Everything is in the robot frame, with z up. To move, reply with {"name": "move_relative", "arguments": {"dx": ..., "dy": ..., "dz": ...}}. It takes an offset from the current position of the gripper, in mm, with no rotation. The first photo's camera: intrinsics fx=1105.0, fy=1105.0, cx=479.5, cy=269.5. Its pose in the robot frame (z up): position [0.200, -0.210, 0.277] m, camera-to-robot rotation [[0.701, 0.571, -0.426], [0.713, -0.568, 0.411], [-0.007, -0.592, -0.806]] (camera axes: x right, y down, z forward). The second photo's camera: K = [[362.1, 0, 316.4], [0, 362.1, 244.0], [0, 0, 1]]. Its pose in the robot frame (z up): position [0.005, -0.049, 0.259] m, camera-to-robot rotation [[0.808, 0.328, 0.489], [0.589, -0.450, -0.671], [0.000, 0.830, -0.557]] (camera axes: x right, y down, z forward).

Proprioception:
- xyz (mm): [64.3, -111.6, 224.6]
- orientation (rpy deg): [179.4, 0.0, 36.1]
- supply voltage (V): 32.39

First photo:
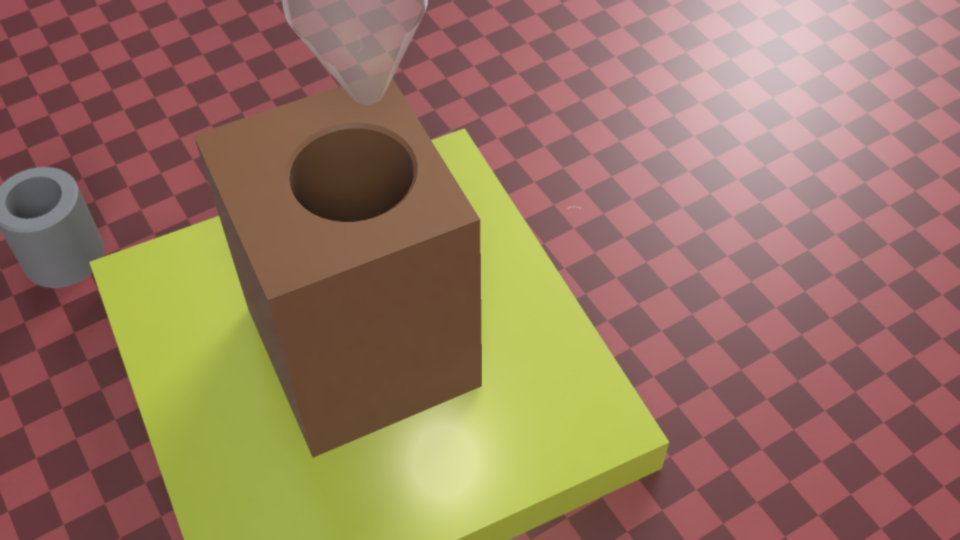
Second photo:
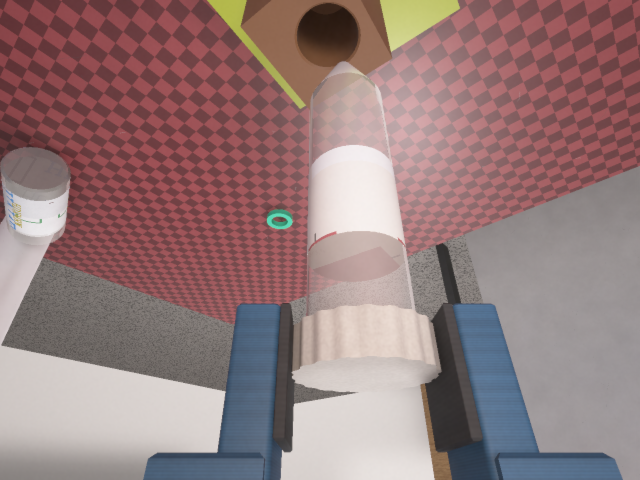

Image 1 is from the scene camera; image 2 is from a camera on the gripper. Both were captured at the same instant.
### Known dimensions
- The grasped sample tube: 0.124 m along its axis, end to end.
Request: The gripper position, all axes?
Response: [64.3, -111.6, 224.6]
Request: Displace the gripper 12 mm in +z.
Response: {"name": "move_relative", "arguments": {"dx": 0.0, "dy": 0.0, "dz": 12.0}}
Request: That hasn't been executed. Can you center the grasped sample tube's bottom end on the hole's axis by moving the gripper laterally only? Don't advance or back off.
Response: {"name": "move_relative", "arguments": {"dx": -4.9, "dy": -3.7, "dz": 0.0}}
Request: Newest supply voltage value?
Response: 32.39 V
